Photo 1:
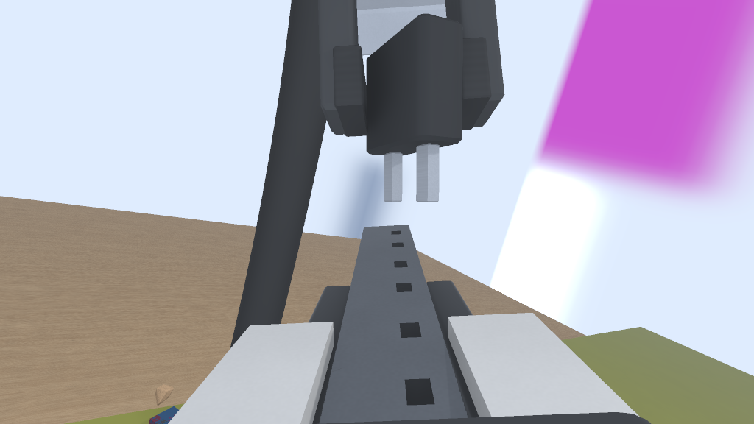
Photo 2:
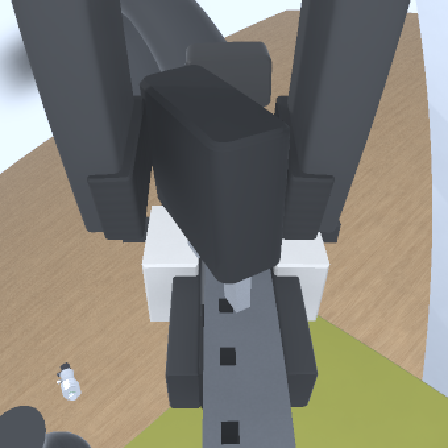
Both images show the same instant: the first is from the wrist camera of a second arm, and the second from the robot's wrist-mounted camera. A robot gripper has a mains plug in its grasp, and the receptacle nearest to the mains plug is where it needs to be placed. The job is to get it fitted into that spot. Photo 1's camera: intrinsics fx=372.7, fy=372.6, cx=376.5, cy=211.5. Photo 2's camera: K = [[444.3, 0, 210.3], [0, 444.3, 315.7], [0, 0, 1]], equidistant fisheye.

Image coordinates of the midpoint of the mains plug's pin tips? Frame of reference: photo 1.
x=408, y=202

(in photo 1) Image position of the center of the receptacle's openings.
x=402, y=274

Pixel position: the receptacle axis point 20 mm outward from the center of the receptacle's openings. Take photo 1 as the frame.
x=399, y=216

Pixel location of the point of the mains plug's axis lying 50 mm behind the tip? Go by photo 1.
x=409, y=48

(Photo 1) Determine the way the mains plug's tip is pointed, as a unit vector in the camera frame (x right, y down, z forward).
[0.00, 1.00, 0.03]

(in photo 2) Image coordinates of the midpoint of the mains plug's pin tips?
x=217, y=274

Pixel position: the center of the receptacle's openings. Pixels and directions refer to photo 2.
x=226, y=329

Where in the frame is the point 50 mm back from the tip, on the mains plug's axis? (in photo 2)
x=206, y=104

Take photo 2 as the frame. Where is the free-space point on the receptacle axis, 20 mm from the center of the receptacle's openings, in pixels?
x=228, y=279

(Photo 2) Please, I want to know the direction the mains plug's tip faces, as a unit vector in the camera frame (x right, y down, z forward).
[0.05, 0.60, 0.80]

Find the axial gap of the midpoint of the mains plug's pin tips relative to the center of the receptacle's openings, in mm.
23.9 mm

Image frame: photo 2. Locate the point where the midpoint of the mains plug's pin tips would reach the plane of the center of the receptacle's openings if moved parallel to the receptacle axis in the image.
x=216, y=335

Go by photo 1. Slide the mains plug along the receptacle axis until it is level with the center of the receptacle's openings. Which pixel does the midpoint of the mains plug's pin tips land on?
x=411, y=271

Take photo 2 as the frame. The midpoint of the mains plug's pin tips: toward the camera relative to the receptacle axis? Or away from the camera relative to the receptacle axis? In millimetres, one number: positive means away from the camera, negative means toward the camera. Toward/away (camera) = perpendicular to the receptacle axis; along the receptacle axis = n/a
-2.8

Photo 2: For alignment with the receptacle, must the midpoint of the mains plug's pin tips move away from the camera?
yes

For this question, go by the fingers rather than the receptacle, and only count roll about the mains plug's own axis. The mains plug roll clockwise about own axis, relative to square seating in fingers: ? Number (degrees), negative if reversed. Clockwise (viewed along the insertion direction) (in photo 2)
-27

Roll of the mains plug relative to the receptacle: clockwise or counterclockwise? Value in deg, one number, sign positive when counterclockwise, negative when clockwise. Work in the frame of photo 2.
27

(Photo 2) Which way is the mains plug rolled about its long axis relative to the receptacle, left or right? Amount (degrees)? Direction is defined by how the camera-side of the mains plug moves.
right, 27°

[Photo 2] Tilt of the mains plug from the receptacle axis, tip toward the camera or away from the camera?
away

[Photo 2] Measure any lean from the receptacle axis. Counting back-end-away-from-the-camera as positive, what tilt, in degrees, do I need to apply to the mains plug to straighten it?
9 degrees

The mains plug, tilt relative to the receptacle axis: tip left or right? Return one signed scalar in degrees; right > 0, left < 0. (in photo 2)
3

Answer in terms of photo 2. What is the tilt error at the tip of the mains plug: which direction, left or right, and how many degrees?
Right, 3°

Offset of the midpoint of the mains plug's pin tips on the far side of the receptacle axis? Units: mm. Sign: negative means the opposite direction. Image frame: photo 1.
2.8
